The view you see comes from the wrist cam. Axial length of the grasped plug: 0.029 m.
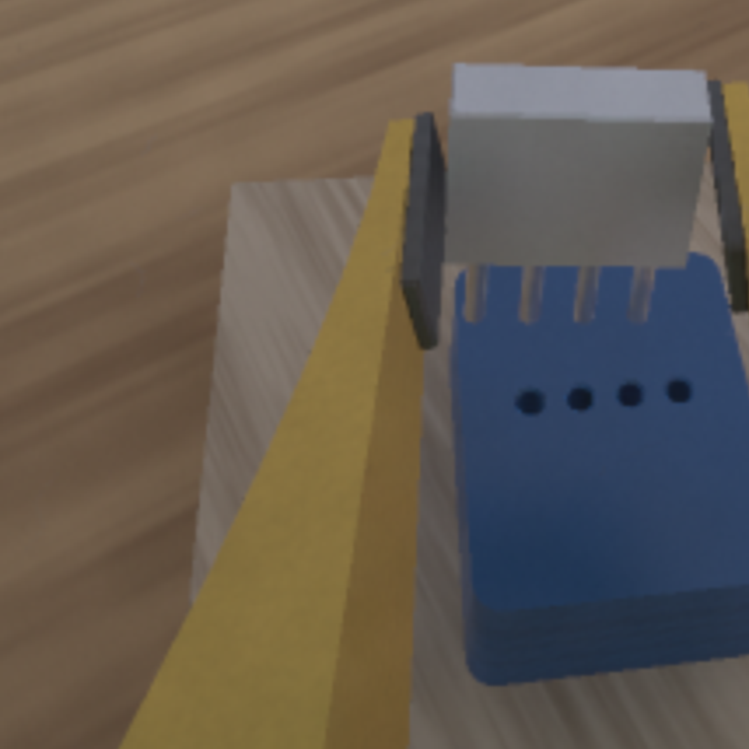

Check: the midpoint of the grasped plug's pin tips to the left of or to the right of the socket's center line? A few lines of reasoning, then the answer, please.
Leading end at x=556, y=314, socket at x=605, y=395
Gap along the axis ≈ 14.4 mm
Pushed straight in, it lands at x=545, y=406
Its miss has a component of 58.0 px to the left
Scale that way ≈ 9.97 px/mm
Offset = 58.0 / 9.97 = 5.8 mm
So: Left

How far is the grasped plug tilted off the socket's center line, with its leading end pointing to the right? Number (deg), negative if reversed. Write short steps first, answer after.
Leading end at x=556, y=314
20 mm back along its center line: x=573, y=166
If it were straight, that would be at x=575, y=166
The difference has a component of 2.1 px to the left
At about 11.6 px/mm, that's 2.1 / 11.6 = 0.2 mm
Its back end leans asin(0.2 / 20) = 1° that way, so its leading end points to the right
So: +1

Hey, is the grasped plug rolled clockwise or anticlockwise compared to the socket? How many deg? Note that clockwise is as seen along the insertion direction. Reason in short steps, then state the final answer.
Across its leading end, its midline runs from x=465, y=314 to x=646, y=315
Matched to the socket, that would run from x=465, y=321 to x=645, y=308
So it's rolled about 5° clockwise
So: Clockwise, 5°

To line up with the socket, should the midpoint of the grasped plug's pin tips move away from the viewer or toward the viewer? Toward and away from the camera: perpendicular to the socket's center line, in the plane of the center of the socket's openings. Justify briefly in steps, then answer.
Leading end at x=556, y=314, socket at x=605, y=395
Gap along the axis ≈ 14.4 mm
Pushed straight in, it lands at x=545, y=406
Its miss has a component of 19.8 px toward the viewer
Scale that way ≈ 8.85 px/mm
Offset = 19.8 / 8.85 = 2.2 mm
So: Away

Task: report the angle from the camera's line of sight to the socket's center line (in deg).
35°
